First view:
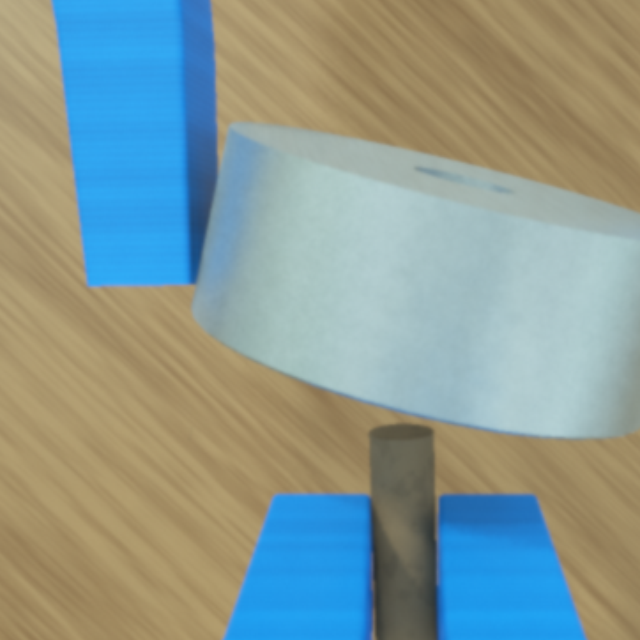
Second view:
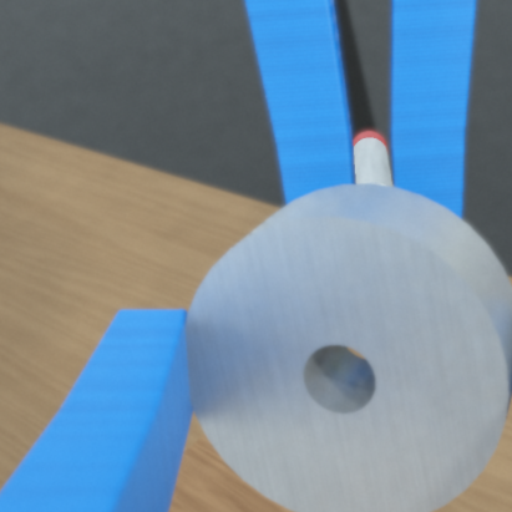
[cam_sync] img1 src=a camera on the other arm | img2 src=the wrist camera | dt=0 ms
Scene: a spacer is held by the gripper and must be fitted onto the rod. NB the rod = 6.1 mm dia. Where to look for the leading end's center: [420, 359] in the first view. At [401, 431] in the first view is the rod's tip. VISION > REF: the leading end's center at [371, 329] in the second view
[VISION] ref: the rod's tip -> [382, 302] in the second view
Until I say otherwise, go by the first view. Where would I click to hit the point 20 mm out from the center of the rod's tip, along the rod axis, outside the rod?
[395, 218]
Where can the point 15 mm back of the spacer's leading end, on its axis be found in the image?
[459, 203]
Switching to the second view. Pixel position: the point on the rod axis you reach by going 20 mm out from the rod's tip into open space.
[386, 356]
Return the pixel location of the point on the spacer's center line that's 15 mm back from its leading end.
[343, 372]
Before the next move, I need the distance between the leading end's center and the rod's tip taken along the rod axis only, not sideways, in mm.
7 mm
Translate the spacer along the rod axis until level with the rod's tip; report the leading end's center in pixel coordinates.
[370, 313]
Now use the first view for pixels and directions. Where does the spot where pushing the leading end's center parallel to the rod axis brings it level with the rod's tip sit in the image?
[421, 427]
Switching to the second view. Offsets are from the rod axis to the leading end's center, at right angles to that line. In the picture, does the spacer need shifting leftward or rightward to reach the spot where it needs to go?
It needs shifting rightward.
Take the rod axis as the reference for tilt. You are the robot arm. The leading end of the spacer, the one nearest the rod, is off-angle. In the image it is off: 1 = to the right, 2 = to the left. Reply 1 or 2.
1
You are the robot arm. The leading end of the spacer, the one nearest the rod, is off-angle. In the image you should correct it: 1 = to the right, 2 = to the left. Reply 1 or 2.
2
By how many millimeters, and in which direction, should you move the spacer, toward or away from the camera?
2 mm toward the camera
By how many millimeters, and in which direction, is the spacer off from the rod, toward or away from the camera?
2 mm away from the camera
